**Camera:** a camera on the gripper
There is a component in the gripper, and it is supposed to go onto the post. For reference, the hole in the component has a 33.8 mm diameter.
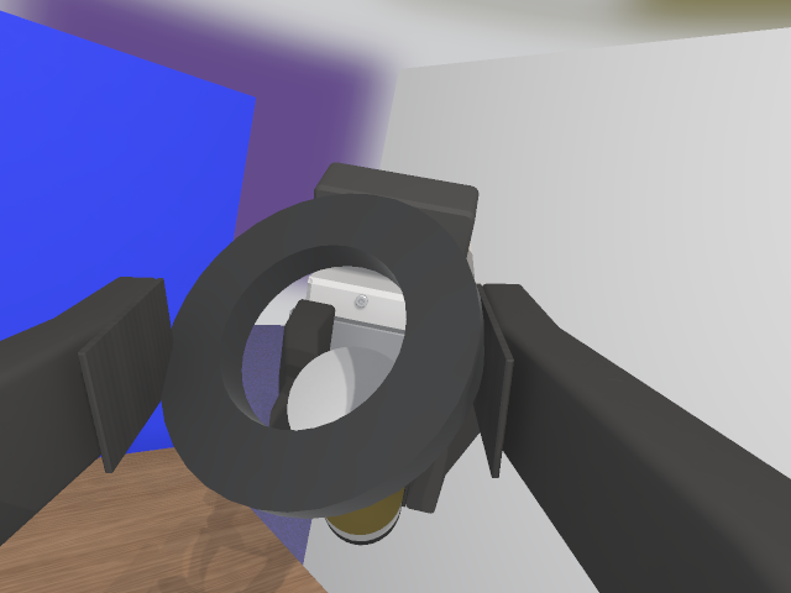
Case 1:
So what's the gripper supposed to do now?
Tilt the component's back end 19° right, pivoting on its leading end. Shift the component 0.3 cm right and 0.4 cm toward the camera. Then slide it straight on.
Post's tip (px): [351, 403]
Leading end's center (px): [326, 347]
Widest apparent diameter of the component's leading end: 328 px
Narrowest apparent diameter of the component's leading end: 271 px
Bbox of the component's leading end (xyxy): [186, 217, 487, 518]
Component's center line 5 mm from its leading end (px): [314, 335]
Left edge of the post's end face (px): [287, 414]
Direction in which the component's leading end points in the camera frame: [0.30, 0.47, 0.83]
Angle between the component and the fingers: 55°
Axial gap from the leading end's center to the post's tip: 1.8 cm
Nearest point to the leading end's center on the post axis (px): [346, 366]
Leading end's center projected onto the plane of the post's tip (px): [333, 386]
